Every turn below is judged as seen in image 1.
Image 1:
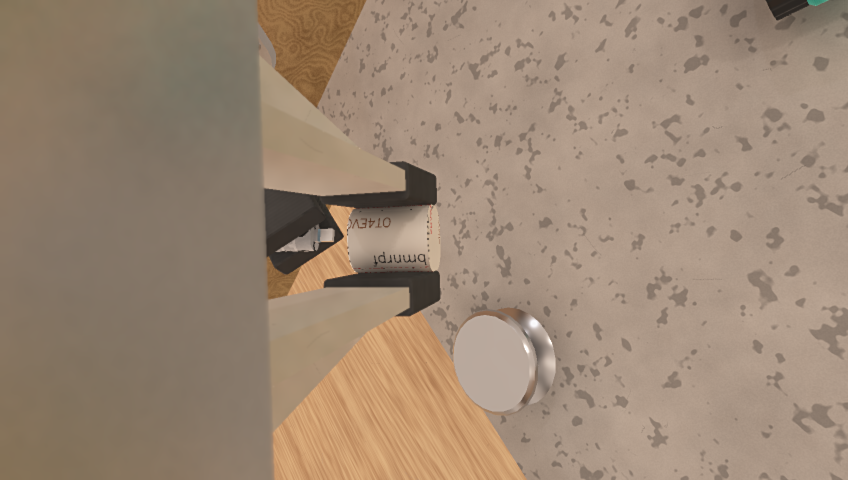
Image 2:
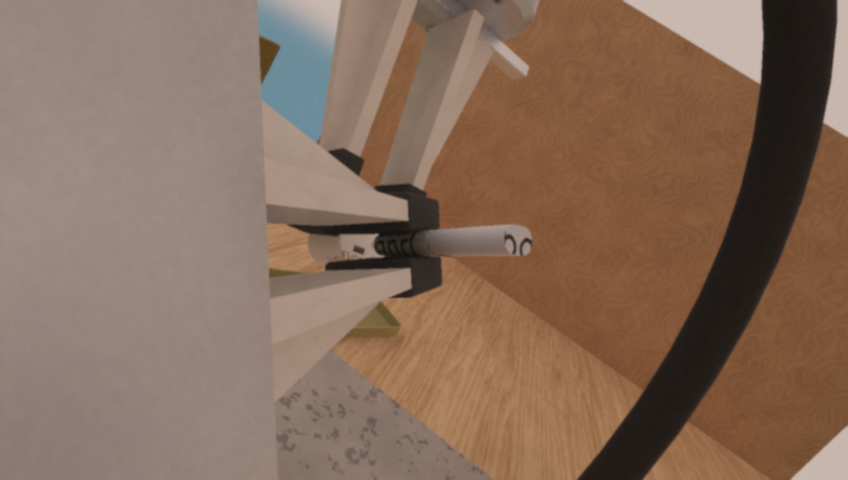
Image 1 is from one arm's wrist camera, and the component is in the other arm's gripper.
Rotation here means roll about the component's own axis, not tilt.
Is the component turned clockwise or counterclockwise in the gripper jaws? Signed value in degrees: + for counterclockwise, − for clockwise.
+9
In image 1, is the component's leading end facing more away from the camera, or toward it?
toward
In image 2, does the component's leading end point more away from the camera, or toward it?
away
